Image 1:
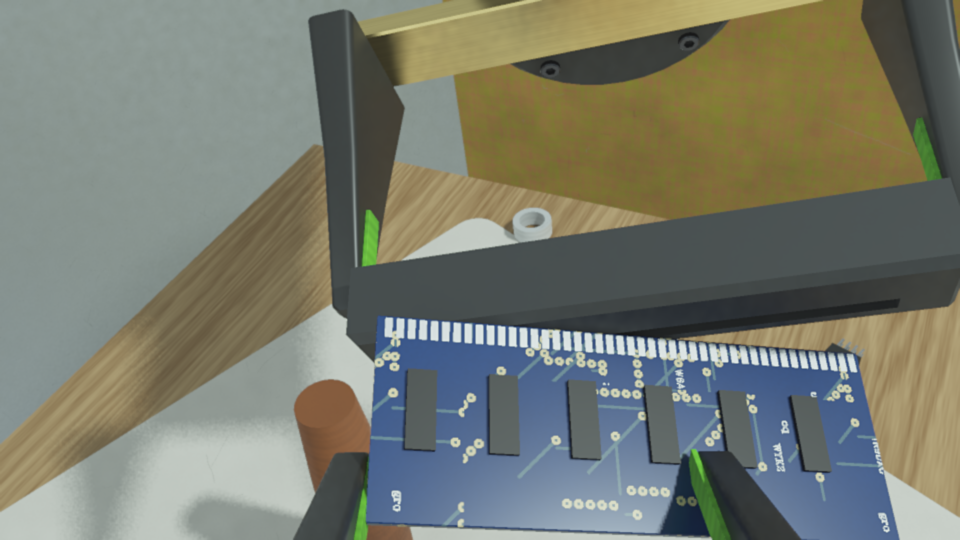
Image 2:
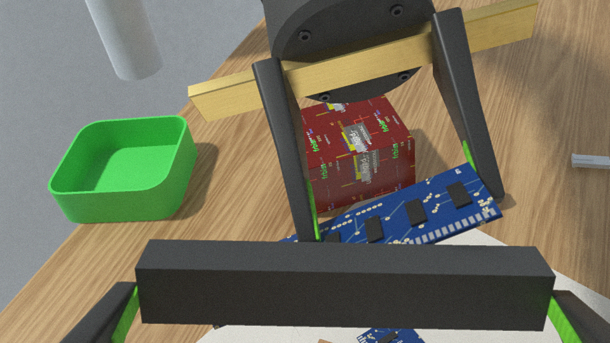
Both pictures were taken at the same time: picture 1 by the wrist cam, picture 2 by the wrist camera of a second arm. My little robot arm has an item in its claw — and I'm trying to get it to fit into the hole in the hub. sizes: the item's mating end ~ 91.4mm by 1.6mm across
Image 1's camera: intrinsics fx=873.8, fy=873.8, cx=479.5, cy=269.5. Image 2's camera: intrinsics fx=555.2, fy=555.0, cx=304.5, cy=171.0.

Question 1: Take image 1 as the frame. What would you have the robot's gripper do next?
Twist the item 27 degrees anticlockwise, as seen from its rear end. Then slide it straight in.
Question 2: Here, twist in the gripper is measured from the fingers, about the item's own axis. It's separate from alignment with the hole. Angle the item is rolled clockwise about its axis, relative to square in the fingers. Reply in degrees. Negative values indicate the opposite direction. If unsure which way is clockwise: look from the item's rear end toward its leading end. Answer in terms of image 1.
+11
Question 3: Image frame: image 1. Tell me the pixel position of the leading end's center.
[626, 336]
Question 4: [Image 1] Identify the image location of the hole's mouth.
[626, 336]
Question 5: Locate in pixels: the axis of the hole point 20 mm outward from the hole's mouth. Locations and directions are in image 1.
[636, 441]
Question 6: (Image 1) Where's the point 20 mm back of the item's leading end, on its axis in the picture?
[636, 442]
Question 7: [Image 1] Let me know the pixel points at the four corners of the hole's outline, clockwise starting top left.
[387, 361], [897, 298], [895, 307], [393, 368]
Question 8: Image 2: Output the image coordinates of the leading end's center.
[350, 274]
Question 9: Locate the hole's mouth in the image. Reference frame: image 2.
[350, 275]
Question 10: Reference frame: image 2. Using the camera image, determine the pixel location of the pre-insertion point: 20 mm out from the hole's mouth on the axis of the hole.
[346, 239]
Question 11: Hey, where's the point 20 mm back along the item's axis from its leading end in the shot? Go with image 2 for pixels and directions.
[346, 238]
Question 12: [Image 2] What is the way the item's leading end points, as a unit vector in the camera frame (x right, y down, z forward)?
[-0.01, 0.41, -0.91]
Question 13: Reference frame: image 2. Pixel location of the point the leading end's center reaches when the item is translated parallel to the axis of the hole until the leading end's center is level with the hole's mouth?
[350, 275]
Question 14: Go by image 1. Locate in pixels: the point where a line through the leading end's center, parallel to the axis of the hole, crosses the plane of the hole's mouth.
[626, 335]
